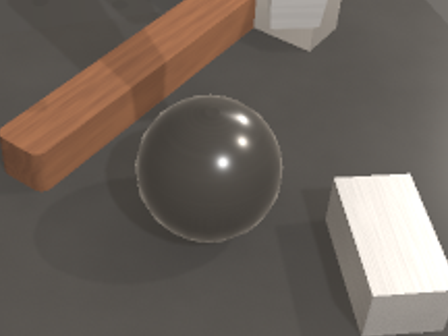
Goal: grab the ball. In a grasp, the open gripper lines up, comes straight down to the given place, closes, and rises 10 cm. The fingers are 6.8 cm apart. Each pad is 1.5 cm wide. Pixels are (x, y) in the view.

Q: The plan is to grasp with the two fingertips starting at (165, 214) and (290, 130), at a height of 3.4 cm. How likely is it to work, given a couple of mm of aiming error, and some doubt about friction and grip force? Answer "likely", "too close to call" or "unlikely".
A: likely
